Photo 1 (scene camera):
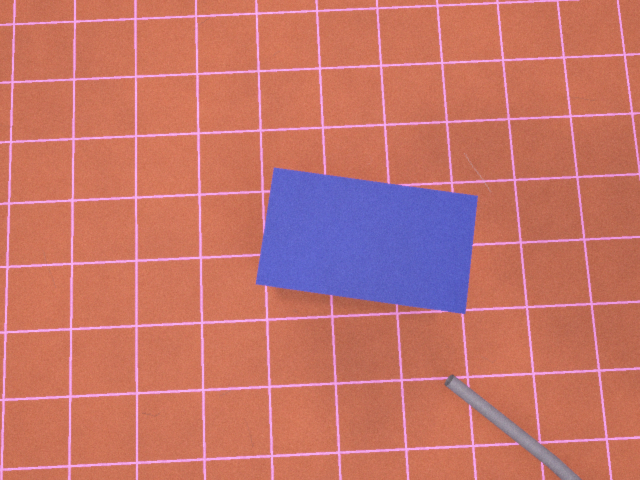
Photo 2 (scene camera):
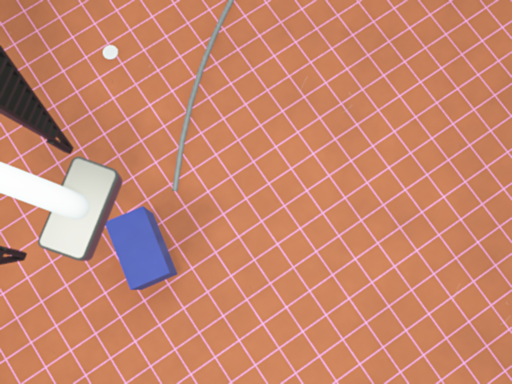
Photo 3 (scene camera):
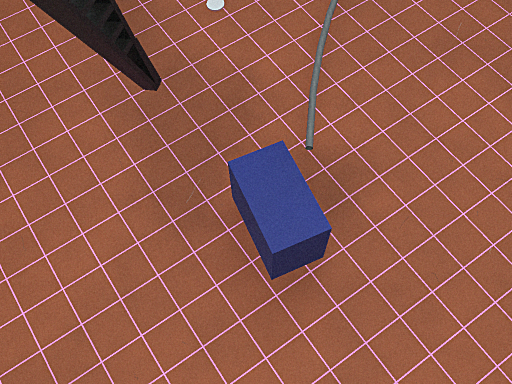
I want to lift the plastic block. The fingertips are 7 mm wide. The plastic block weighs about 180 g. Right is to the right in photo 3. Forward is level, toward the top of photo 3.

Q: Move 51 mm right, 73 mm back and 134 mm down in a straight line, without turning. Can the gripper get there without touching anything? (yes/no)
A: yes
